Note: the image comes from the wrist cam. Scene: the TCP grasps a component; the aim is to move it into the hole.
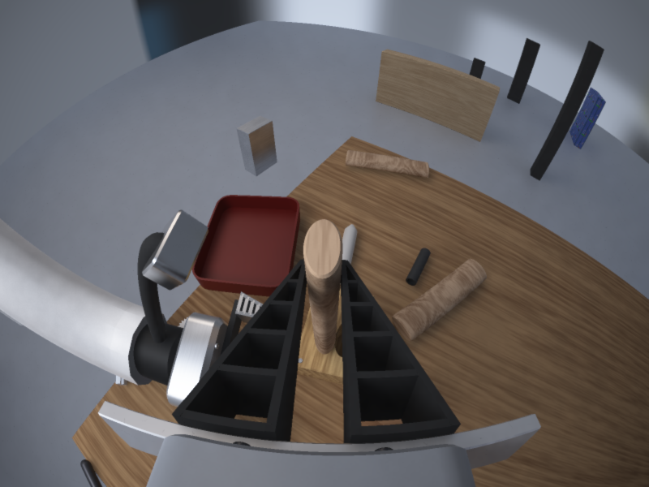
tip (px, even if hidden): [325, 335]
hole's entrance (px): [347, 338]
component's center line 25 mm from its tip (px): [324, 326]
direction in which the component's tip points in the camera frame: [0.02, 0.61, 0.79]
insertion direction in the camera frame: [-0.01, 0.60, 0.80]
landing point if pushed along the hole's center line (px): [325, 336]
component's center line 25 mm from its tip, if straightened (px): [325, 326]
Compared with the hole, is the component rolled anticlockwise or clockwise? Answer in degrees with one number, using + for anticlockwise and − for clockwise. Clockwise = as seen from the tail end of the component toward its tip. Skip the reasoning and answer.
12
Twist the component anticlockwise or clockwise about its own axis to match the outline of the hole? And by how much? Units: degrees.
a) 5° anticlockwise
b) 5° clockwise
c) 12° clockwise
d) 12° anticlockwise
c
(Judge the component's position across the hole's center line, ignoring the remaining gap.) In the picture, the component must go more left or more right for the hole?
More right
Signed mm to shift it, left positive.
-20 mm
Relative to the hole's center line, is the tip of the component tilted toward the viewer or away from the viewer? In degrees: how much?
0°
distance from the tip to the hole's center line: 20 mm
